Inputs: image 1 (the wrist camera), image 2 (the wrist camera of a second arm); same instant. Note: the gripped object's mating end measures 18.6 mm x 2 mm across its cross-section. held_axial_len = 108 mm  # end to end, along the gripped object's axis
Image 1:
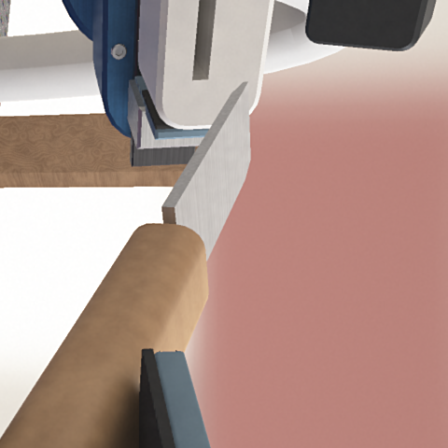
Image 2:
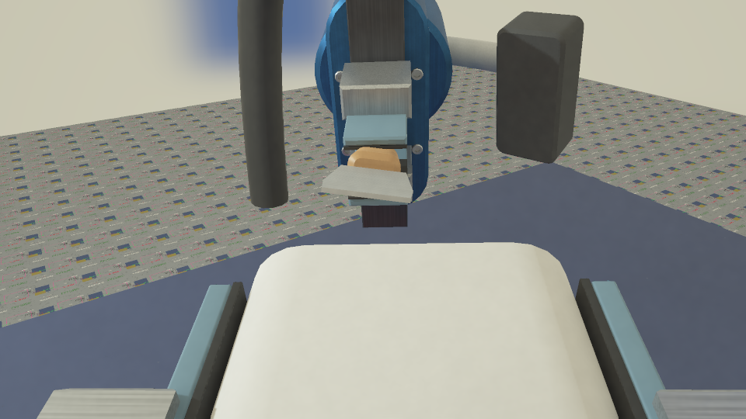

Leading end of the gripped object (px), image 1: (247, 121)
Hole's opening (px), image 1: (204, 37)
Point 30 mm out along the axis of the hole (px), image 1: (236, 81)
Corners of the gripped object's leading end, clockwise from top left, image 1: (243, 81), (248, 81), (250, 159), (245, 159)
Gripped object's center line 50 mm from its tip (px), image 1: (177, 252)
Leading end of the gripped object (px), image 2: (365, 195)
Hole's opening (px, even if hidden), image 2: (419, 317)
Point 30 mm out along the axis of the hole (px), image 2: (414, 205)
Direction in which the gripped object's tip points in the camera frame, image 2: [-0.03, 0.15, -0.99]
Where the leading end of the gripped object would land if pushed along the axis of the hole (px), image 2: (356, 301)
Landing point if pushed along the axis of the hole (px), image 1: (215, 75)
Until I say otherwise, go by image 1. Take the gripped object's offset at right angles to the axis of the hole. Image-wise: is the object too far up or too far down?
Too far down
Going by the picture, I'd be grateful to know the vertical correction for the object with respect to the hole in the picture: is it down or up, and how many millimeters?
Up, 9.0 mm
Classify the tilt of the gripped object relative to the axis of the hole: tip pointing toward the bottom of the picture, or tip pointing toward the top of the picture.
Up
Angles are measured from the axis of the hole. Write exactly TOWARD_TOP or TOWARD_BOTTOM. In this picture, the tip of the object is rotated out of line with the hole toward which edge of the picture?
TOWARD_TOP
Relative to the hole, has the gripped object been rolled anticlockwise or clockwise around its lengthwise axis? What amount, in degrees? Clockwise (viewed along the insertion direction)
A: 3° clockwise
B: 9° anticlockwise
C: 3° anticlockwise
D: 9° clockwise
B
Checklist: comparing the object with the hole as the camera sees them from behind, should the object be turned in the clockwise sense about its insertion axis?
Yes
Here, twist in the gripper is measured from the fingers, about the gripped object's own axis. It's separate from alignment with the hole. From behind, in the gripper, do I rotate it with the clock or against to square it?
with
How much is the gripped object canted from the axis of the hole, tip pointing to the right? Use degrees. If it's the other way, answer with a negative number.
+26
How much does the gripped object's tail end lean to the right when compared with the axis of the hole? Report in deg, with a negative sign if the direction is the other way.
-26
